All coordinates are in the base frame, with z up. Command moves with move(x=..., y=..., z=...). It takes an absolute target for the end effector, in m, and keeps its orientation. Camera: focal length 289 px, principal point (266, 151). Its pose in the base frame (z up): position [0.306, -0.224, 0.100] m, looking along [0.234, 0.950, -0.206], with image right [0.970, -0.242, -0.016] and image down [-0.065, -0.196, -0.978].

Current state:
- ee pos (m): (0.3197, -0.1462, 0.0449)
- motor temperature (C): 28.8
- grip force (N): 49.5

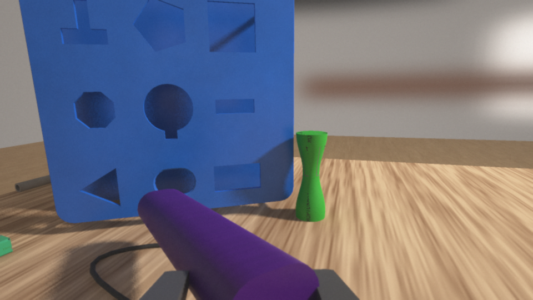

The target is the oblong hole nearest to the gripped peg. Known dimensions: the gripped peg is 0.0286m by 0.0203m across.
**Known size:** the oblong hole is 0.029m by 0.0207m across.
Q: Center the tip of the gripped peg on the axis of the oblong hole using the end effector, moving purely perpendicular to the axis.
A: move(x=0.3250, y=-0.1462, z=0.0465)
